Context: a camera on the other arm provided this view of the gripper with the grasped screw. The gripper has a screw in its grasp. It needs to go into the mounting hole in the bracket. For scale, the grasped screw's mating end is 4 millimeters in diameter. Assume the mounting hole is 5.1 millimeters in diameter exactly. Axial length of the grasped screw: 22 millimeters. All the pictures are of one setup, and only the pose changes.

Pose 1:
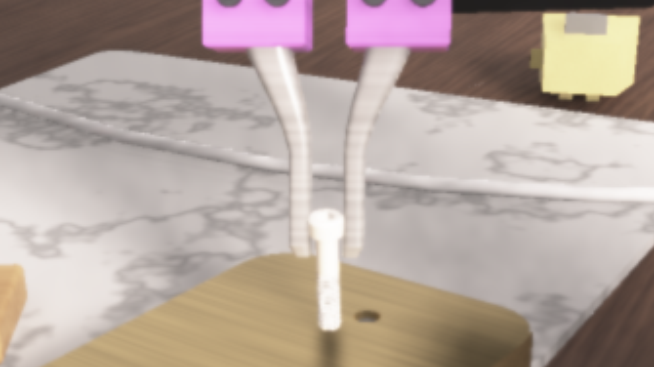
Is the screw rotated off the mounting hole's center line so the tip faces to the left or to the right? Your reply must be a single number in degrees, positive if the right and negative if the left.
1
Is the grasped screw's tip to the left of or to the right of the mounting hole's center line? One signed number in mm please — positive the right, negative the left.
-7
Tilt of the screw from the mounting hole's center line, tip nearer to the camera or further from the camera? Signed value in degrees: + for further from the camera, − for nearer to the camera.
6
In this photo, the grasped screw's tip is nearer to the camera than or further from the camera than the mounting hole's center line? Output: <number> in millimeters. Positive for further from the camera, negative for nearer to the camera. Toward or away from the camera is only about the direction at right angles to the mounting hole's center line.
-4

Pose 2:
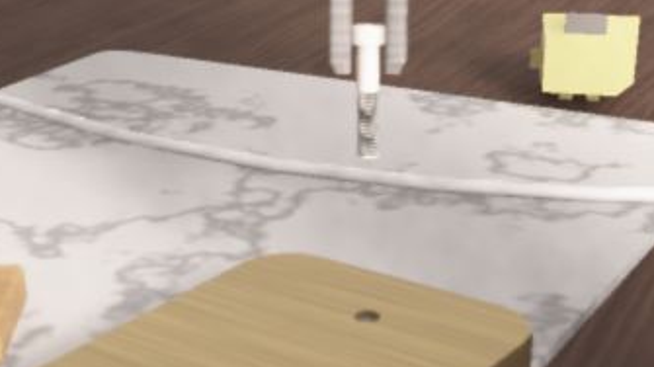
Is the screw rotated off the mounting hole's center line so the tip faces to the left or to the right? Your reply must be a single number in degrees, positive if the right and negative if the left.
0
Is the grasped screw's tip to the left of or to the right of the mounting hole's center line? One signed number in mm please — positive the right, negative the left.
0
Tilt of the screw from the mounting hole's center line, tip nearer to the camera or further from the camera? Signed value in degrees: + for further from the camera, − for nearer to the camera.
-10
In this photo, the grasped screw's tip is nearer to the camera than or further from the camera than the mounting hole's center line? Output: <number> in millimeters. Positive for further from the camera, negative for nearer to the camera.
2

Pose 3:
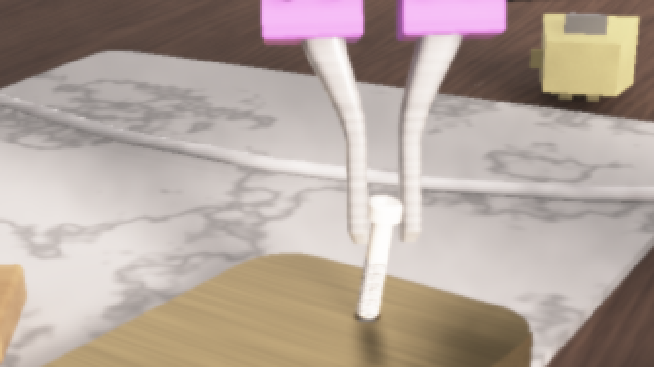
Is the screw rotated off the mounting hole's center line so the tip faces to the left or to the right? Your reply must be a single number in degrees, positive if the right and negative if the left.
-9
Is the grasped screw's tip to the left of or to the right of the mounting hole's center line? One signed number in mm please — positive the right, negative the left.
0
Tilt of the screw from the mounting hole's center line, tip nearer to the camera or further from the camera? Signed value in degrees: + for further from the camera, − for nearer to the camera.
1
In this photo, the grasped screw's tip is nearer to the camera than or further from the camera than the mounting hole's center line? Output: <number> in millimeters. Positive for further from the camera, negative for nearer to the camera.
0

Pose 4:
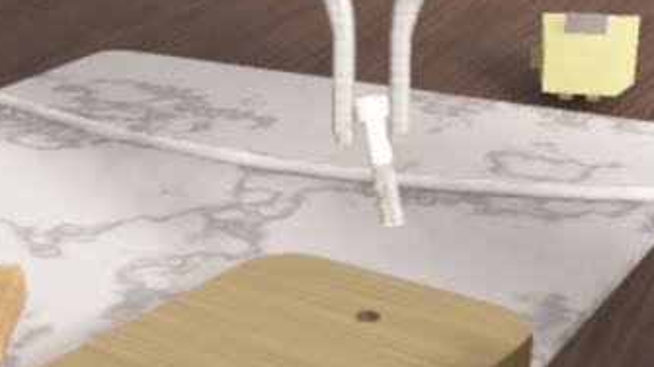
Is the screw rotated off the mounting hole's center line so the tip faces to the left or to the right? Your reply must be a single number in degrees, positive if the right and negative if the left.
11
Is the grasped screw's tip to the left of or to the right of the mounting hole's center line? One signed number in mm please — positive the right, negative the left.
5
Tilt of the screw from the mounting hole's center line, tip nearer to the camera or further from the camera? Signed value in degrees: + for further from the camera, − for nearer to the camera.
-7
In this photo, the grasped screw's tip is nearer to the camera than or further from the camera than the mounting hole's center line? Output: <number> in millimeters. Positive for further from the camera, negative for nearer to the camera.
-2

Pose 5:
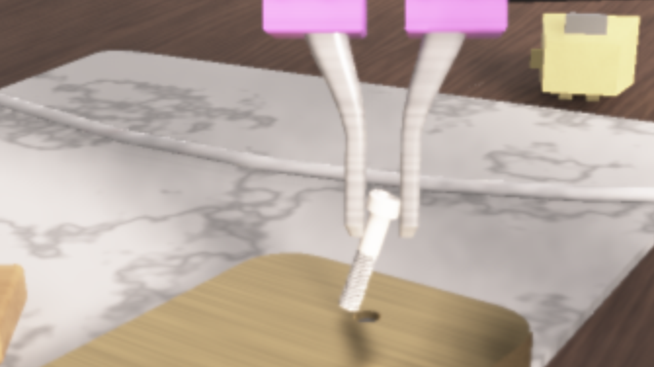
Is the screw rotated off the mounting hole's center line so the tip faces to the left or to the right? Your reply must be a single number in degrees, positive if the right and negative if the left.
-19
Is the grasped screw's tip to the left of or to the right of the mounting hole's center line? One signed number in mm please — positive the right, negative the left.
-3
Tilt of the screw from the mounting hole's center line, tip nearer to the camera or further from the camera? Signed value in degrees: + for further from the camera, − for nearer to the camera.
-6
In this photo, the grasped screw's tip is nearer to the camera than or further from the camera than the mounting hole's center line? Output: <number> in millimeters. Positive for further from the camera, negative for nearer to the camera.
2

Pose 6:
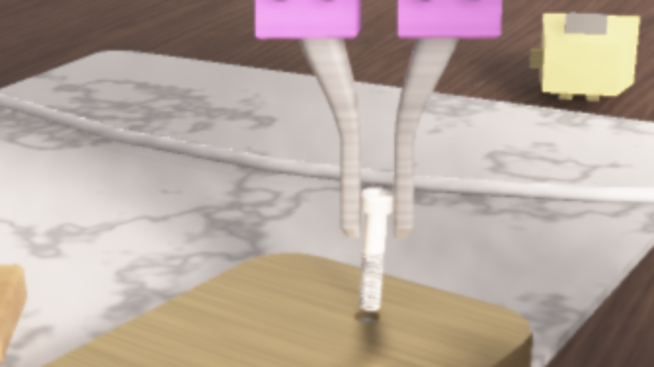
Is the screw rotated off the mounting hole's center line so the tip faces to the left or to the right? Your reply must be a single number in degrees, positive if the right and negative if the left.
-4
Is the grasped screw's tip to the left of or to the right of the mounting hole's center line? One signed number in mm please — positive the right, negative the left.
0
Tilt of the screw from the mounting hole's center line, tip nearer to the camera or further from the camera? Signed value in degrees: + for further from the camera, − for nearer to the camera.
-2
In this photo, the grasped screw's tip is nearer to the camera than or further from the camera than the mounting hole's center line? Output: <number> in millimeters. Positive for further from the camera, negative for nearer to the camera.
4

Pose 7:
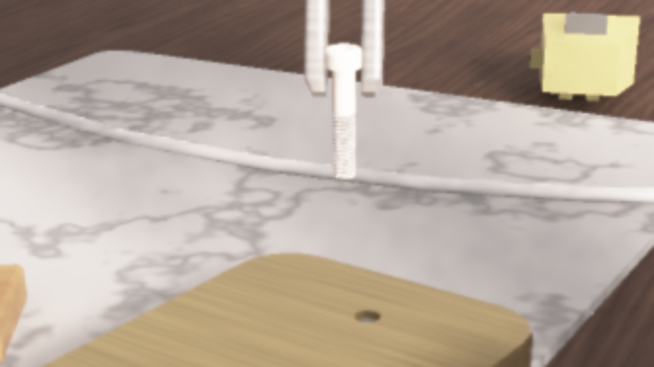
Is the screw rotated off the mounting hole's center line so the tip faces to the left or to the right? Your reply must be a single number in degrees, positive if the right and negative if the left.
0
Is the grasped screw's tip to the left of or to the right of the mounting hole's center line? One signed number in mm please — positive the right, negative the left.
-4
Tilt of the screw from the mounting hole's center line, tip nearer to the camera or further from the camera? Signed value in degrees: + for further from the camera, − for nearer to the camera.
0
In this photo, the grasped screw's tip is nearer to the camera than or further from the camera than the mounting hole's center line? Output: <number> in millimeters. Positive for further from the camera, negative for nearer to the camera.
0

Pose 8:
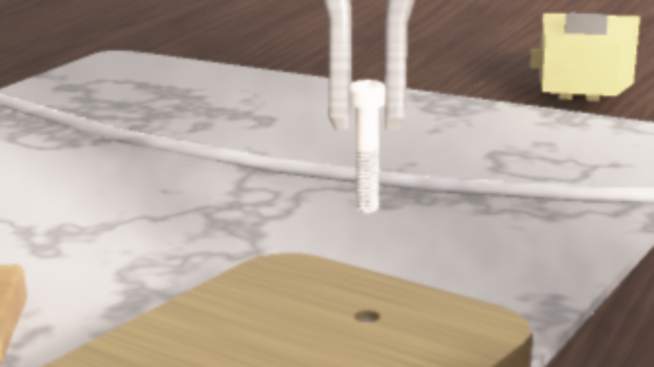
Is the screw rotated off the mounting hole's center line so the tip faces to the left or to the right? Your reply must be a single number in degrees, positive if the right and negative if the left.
0
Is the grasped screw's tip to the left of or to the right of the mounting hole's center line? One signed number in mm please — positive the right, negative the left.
0
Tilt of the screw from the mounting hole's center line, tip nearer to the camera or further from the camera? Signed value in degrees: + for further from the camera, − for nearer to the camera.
0
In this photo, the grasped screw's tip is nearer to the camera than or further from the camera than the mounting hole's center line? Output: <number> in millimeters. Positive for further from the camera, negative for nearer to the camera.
0
